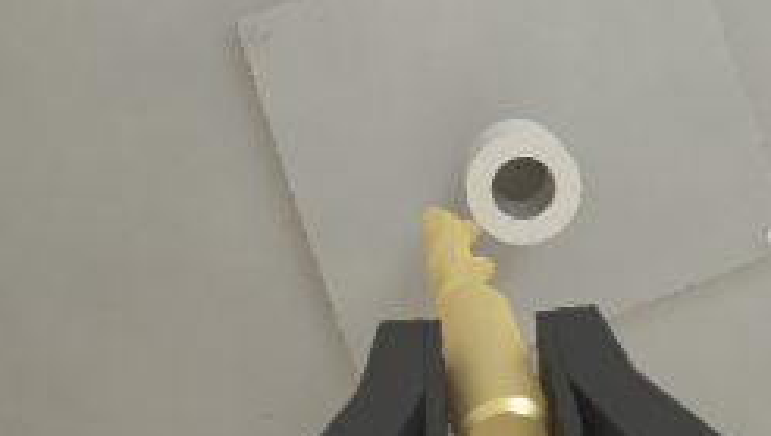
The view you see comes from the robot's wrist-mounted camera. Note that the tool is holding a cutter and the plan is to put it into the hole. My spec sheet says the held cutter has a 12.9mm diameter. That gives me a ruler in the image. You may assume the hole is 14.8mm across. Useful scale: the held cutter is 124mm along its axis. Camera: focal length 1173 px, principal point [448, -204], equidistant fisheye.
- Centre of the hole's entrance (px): [523, 188]
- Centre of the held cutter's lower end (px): [447, 226]
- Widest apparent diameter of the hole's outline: 65 px
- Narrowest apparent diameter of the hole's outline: 63 px
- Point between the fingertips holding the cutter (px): [491, 367]
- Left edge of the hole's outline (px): [491, 188]
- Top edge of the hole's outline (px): [523, 156]
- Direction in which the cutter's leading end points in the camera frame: [-0.06, 0.13, 0.99]
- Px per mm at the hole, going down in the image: 4.3
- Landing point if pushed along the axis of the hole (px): [448, 224]
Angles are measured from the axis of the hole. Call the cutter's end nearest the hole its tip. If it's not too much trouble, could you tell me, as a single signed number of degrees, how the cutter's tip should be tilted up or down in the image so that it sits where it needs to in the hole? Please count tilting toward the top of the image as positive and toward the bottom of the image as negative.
-4°
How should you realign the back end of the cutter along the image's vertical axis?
Tilt it up
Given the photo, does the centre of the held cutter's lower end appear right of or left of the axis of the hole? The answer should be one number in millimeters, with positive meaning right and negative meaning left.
-17
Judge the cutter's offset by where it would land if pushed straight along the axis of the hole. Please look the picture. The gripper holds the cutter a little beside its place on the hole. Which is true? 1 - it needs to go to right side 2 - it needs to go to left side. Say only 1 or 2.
1
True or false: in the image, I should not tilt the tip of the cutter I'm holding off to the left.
True
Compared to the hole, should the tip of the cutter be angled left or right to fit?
Right.
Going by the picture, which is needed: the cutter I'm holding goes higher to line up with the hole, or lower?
higher
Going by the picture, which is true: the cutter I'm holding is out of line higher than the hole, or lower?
lower
